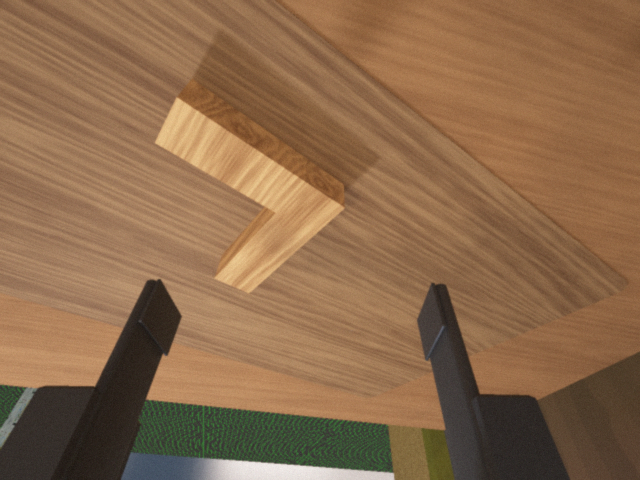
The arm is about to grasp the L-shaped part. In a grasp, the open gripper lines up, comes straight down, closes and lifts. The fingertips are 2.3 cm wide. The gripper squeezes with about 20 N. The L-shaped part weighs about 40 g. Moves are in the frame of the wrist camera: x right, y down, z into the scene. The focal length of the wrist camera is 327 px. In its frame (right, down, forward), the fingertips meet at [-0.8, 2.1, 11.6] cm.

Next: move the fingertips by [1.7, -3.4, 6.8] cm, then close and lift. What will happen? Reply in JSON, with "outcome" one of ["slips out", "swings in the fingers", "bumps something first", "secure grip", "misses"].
{"outcome": "bumps something first"}

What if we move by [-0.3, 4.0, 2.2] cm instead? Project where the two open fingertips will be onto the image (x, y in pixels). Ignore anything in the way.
[188, 384] and [398, 388]

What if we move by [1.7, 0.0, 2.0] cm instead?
[233, 290] and [448, 293]
